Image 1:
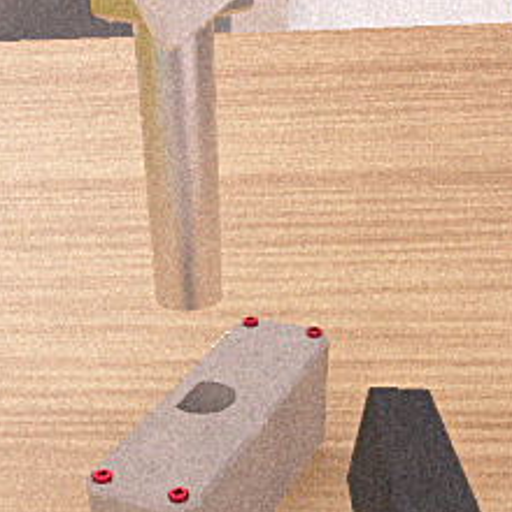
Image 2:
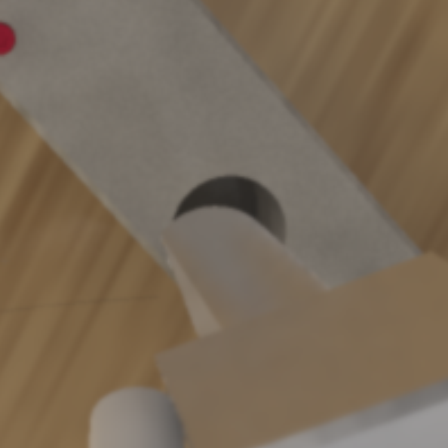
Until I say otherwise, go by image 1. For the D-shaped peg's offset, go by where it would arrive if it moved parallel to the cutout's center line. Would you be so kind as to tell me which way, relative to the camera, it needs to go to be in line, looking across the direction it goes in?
Toward the camera
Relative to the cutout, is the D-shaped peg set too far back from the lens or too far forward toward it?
Too far back from the lens, 6 mm.
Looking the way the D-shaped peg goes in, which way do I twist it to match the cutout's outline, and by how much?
Counterclockwise, 21.5°
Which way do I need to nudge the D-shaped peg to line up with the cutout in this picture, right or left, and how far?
Right, 3 mm
